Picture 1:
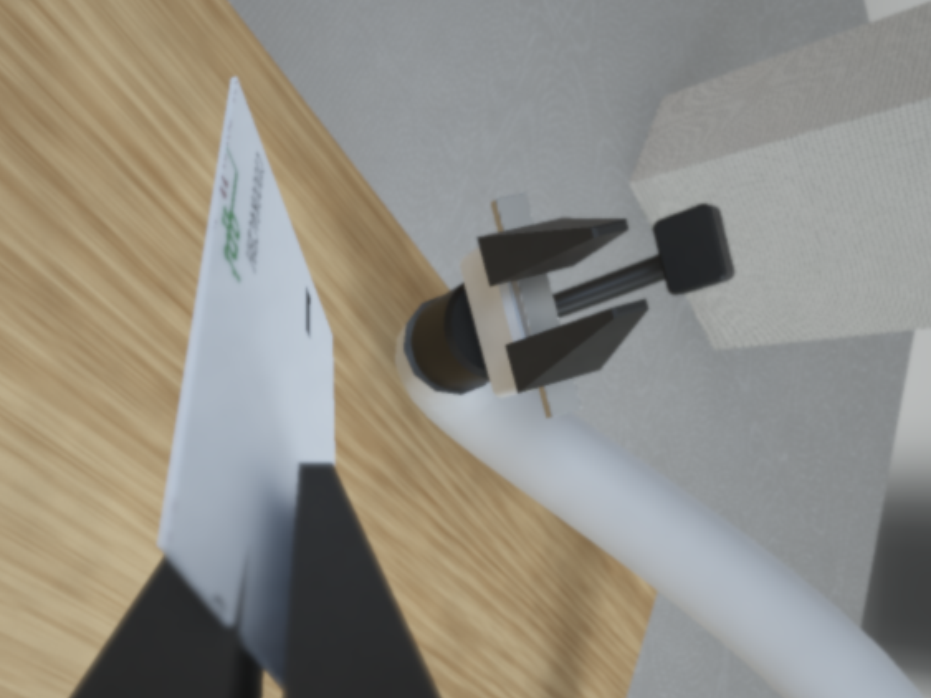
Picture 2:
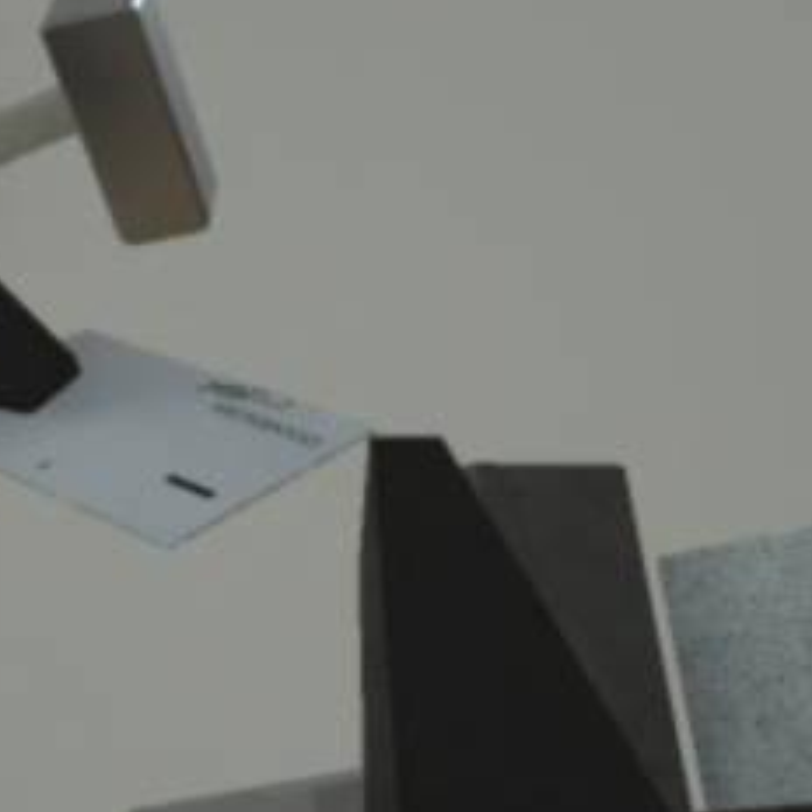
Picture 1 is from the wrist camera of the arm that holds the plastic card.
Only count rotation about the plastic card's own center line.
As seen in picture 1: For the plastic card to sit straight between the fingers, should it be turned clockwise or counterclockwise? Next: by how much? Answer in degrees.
clockwise, 15 degrees
